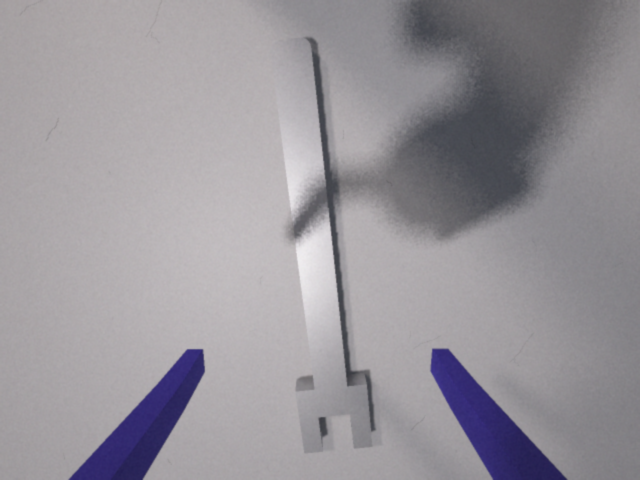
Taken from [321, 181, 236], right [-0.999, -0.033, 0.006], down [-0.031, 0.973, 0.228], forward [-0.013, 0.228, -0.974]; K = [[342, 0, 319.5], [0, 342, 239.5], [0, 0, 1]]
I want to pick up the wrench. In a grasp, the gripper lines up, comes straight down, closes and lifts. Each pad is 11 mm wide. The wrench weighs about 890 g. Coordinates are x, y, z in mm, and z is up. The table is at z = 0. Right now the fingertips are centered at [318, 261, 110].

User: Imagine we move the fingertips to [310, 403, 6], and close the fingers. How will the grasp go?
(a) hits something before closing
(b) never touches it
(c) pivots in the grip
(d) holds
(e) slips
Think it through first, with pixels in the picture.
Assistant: Open fingertips: [264, 444] and [380, 444]
Their height above the table: 6 mm
Way in: clear.
The fingers overlap it by 8 mm from their tips.
Width at the pads: 14 mm
Once gripped, the pads press on it head-on.
Weight: about 890 g
Center of mass: [319, 288], 131 mm horizontally from the middle of where it's gripped
That's more twist than the pads can resist.
Answer: c

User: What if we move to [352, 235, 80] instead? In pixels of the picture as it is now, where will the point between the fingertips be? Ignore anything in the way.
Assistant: [247, 273]

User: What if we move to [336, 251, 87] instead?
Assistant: [280, 310]

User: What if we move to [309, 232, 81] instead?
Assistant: [338, 270]

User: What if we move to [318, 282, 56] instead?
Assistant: [317, 338]

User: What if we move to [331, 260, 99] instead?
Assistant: [287, 343]

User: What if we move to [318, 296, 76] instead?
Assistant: [315, 381]
